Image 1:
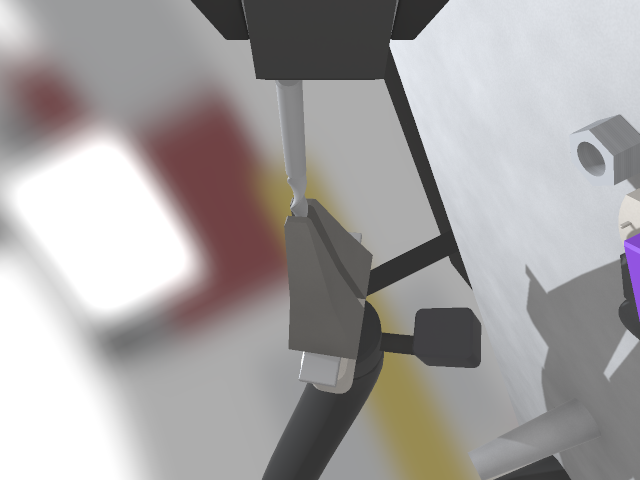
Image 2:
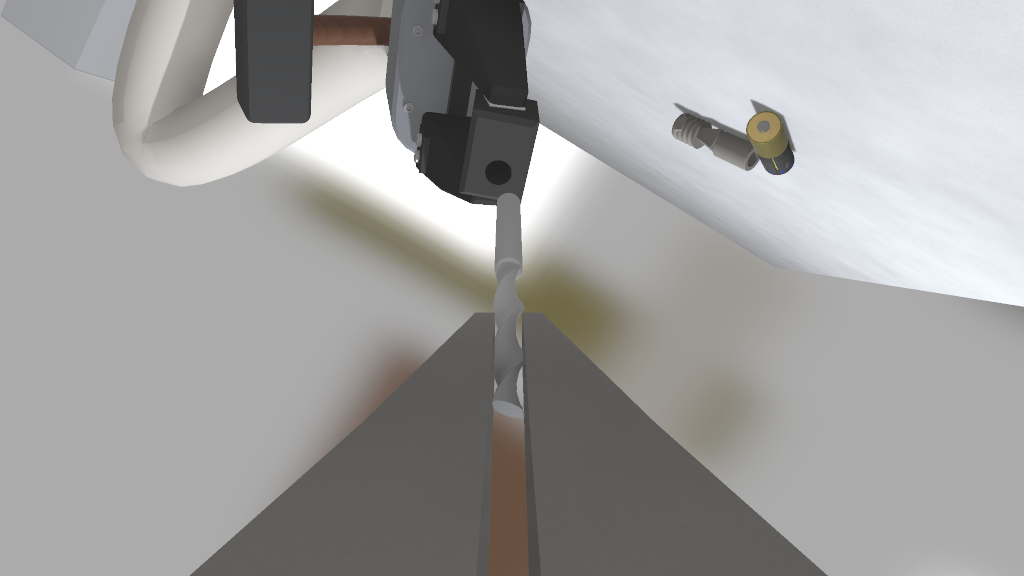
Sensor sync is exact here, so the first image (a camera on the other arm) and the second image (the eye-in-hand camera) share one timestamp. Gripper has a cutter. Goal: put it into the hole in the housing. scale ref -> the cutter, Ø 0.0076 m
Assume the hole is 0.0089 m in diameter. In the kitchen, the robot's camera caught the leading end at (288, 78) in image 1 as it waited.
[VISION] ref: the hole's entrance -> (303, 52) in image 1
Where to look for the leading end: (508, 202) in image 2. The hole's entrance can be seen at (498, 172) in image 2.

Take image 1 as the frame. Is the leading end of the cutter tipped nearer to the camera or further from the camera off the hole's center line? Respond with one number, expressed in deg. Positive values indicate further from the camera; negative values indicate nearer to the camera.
0.0
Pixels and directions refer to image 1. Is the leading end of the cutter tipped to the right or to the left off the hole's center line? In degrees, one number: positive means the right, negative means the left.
0.0
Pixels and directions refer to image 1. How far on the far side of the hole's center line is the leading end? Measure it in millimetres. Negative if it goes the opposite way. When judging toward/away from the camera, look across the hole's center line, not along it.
5
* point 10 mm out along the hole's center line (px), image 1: (304, 84)
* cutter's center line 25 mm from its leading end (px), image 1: (293, 140)
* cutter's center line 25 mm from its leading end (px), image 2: (508, 240)
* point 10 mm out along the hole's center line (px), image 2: (497, 185)
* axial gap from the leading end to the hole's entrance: 12 mm
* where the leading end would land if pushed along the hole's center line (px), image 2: (508, 187)
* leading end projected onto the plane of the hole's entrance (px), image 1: (285, 40)
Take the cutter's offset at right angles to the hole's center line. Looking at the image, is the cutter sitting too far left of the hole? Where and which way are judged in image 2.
No
